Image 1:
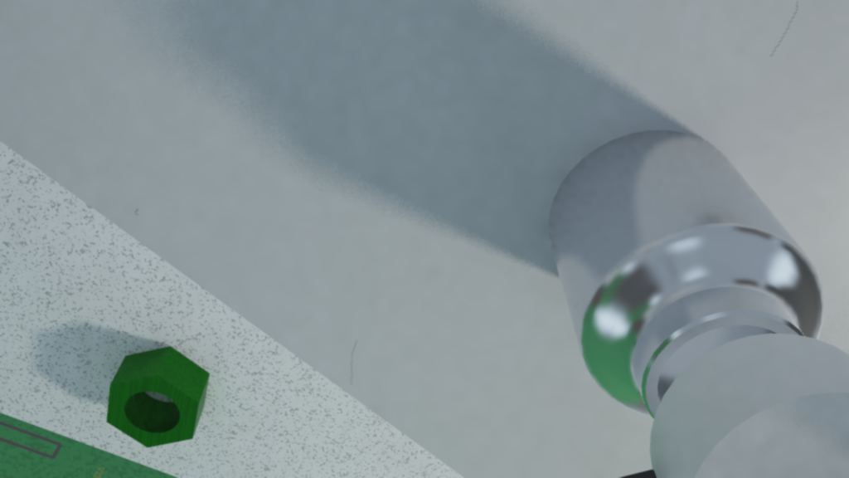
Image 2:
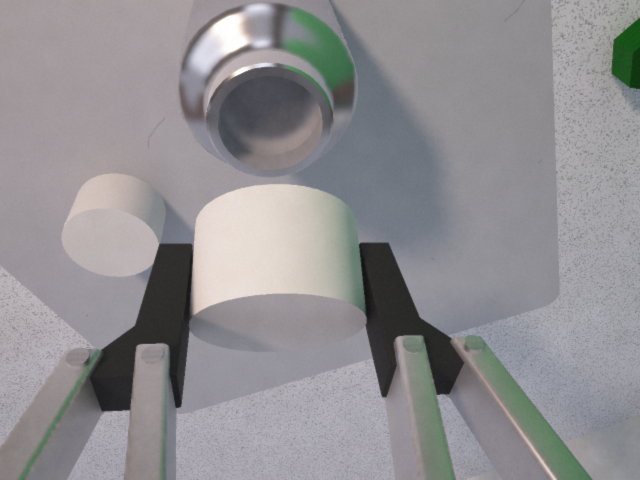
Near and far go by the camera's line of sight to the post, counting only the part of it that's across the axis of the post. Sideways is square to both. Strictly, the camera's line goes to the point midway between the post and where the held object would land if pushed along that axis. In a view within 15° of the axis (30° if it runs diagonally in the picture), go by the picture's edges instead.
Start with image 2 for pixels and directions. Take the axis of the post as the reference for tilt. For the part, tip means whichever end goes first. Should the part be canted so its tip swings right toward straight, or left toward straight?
Left

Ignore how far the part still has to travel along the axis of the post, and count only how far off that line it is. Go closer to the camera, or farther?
Closer.

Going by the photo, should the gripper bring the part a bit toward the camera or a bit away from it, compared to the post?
A bit toward the camera, 14.7 mm.

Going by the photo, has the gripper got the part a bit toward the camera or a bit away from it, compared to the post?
A bit away from the camera, 14.7 mm.

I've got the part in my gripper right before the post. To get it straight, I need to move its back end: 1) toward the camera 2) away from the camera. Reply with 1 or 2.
1

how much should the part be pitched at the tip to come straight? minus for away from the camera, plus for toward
-20°
